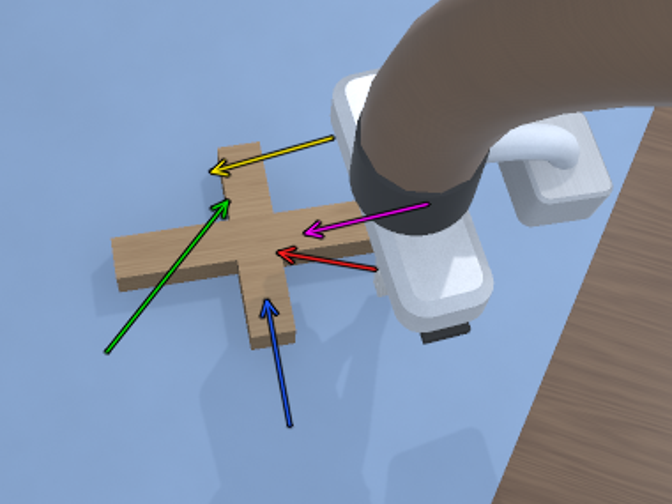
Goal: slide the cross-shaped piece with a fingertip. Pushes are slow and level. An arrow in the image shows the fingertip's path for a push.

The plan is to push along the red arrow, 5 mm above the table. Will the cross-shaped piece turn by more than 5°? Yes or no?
Yes
